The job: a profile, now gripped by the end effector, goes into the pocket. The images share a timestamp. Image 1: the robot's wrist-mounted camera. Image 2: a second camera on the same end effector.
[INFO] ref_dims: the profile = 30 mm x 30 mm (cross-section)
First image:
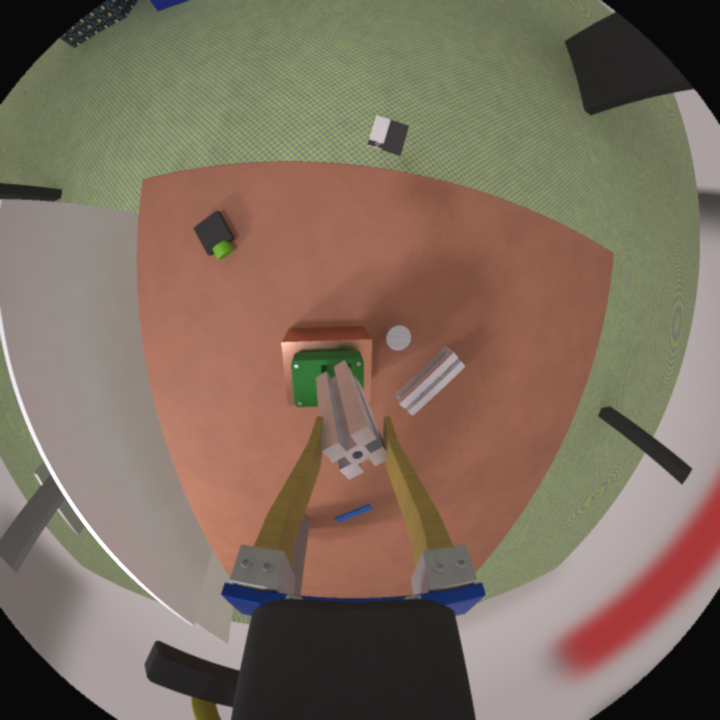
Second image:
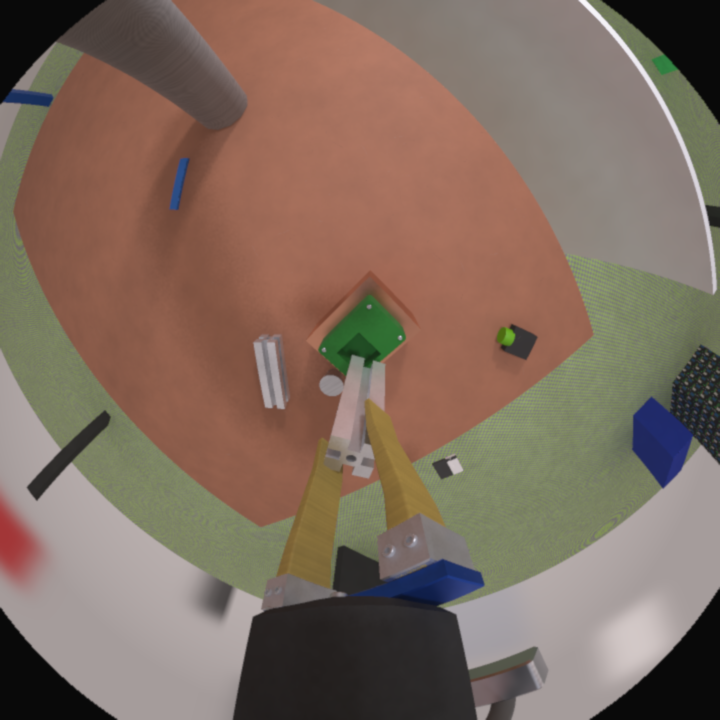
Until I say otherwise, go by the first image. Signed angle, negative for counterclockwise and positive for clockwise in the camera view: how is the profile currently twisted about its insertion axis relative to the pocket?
-31°
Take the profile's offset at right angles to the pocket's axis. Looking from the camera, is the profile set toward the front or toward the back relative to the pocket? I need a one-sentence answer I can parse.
It is set toward the front.
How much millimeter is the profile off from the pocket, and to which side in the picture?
1.6 mm to the right
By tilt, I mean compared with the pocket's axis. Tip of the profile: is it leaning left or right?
Left.
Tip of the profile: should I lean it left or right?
Right.
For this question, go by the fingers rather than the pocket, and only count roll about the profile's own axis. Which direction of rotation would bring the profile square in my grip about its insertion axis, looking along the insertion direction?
Clockwise
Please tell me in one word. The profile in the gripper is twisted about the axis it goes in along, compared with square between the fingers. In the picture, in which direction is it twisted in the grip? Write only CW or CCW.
CCW
